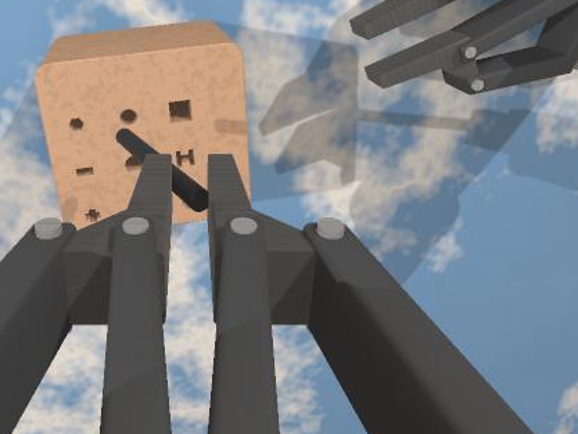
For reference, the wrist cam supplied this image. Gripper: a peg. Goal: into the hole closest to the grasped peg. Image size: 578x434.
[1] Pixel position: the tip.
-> (124, 136)
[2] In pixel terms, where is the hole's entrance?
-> (128, 117)
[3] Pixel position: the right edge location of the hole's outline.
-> (137, 117)
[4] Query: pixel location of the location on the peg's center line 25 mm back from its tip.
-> (152, 160)
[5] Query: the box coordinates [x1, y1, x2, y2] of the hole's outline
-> [120, 110, 137, 125]
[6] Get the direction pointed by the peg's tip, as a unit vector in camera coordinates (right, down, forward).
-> [-0.42, -0.25, 0.87]
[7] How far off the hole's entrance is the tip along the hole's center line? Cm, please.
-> 2.7 cm
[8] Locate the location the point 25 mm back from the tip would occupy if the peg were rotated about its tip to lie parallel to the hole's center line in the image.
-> (124, 169)
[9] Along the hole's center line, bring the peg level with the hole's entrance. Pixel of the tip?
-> (123, 109)
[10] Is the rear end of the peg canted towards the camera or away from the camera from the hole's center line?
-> Towards
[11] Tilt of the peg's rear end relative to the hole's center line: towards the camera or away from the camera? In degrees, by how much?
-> 4.6° towards
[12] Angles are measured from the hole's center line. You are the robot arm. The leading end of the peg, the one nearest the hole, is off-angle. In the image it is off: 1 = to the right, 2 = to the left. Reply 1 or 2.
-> 2
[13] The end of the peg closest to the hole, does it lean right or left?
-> It leans left.
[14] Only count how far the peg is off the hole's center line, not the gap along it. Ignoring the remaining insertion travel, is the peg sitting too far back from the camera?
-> No.
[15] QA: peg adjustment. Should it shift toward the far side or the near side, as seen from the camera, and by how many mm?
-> Far side, 3 mm
